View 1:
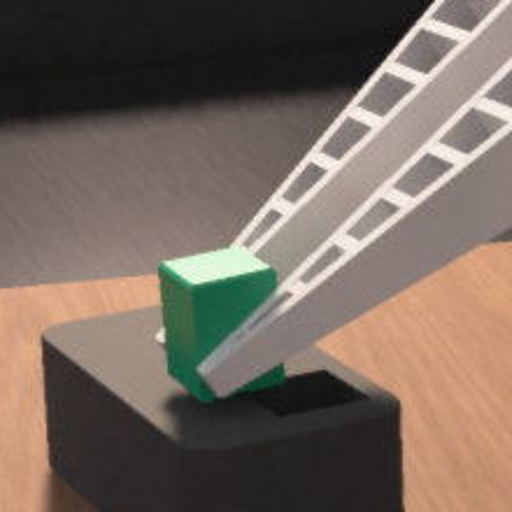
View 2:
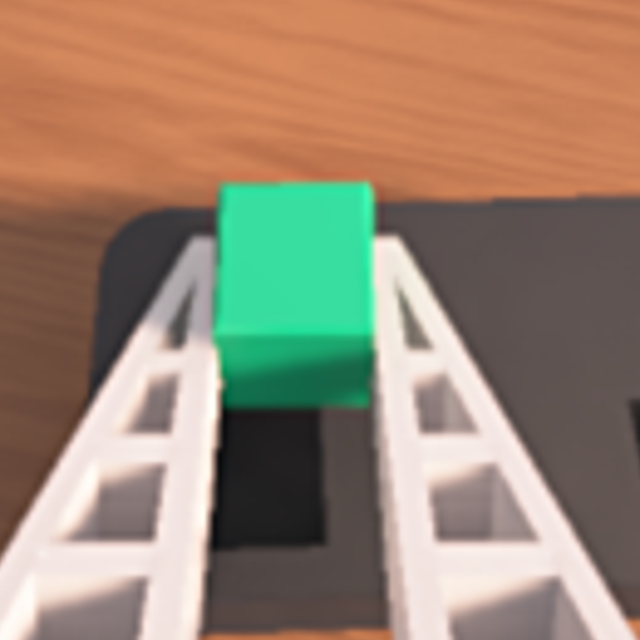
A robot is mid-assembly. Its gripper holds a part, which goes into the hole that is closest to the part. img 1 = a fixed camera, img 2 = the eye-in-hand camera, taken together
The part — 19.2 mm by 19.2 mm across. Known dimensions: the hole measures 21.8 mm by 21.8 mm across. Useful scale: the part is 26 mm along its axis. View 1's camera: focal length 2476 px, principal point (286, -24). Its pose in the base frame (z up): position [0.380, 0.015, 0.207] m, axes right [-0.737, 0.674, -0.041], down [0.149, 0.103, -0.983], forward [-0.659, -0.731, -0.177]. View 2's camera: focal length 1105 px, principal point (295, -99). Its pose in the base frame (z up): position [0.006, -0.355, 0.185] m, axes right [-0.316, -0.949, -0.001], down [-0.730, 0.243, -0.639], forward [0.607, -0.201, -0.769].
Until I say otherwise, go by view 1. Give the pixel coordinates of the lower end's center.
(226, 381)
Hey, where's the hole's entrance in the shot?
(302, 392)
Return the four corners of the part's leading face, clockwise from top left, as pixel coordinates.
(173, 377), (248, 360), (280, 384), (204, 403)
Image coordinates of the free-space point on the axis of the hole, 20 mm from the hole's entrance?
(298, 302)
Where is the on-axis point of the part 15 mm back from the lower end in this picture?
(220, 314)
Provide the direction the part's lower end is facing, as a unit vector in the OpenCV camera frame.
[0.08, 0.98, 0.20]
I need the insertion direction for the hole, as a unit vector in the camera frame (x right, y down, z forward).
[0.04, 0.98, 0.18]
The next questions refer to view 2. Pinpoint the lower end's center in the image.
(295, 335)
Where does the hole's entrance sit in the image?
(241, 455)
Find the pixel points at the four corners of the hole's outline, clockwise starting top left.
(161, 371), (320, 366), (328, 547), (153, 553)
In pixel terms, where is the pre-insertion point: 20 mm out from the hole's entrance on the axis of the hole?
(234, 411)
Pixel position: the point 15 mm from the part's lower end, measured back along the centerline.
(294, 290)
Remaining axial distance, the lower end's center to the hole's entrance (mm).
2.9 mm
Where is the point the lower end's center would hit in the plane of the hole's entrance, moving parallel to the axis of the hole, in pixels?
(295, 342)
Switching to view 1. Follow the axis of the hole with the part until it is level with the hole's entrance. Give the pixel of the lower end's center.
(227, 394)
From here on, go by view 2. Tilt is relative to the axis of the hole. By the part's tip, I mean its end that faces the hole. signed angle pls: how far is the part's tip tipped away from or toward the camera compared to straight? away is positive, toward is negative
-3°
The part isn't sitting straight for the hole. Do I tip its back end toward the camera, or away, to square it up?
Toward
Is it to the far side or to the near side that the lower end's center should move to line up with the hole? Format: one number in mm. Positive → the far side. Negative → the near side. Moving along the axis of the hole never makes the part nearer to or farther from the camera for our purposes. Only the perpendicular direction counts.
-13.8
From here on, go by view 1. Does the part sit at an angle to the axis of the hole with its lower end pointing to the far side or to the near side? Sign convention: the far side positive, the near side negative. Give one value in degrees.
1
